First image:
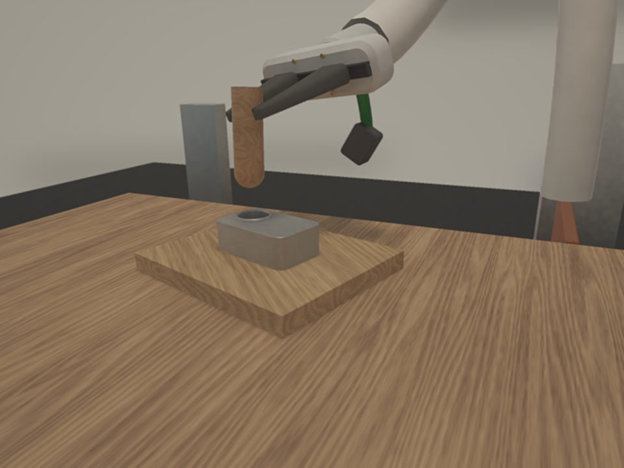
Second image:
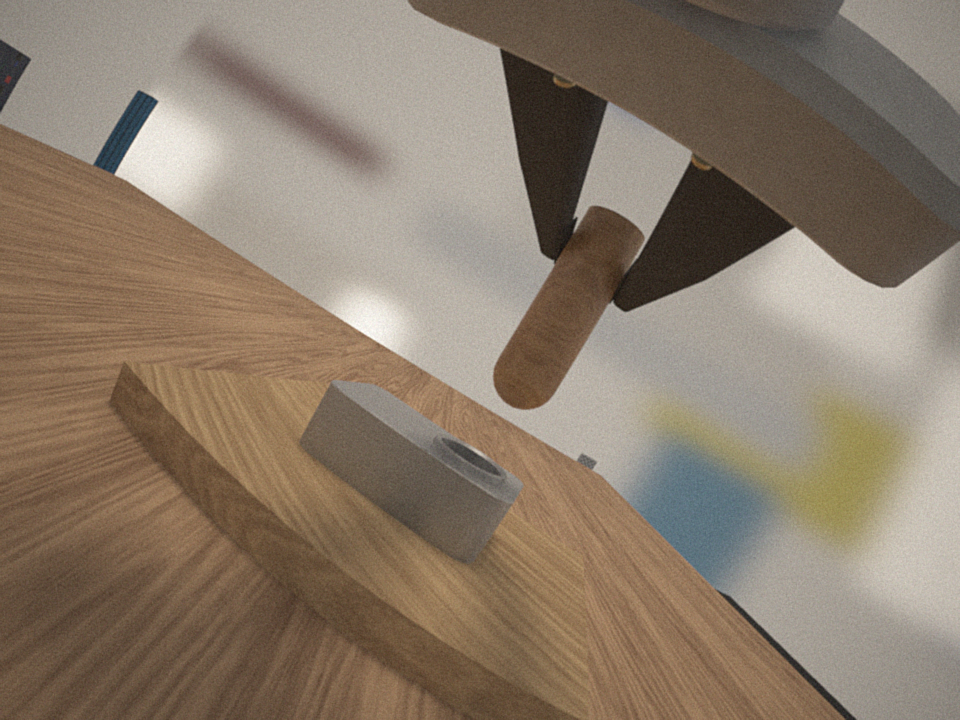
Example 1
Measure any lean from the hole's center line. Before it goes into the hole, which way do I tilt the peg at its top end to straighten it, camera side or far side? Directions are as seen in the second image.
Far side
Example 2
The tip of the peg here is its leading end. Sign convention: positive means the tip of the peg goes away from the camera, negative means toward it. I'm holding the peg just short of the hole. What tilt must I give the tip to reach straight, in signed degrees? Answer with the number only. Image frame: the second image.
-2
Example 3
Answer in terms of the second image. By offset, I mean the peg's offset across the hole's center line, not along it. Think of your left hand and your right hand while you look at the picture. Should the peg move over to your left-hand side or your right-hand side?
It should move over to the left-hand side.
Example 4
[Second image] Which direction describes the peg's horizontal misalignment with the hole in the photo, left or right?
Right
